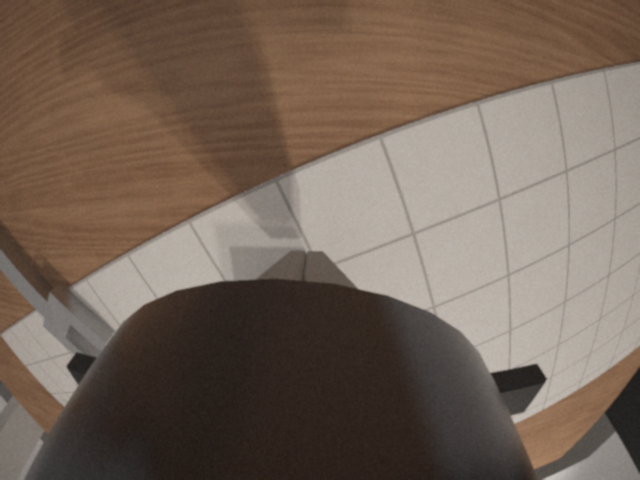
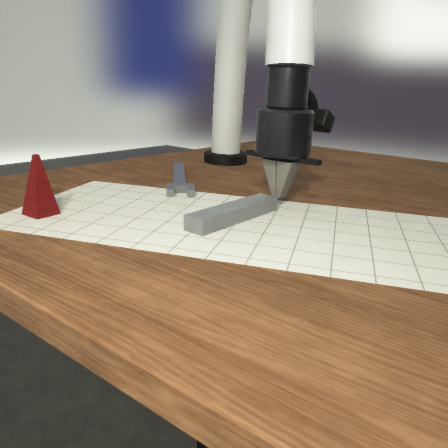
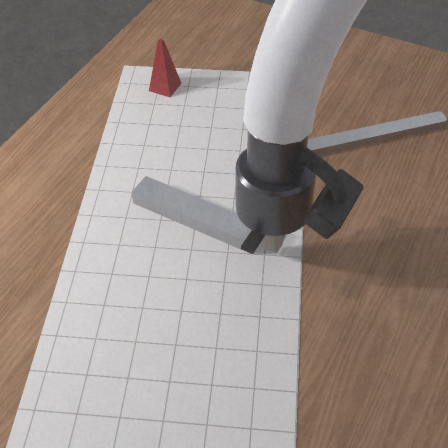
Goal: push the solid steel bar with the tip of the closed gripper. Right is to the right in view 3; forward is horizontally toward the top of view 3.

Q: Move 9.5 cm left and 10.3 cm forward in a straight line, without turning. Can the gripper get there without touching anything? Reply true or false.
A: false
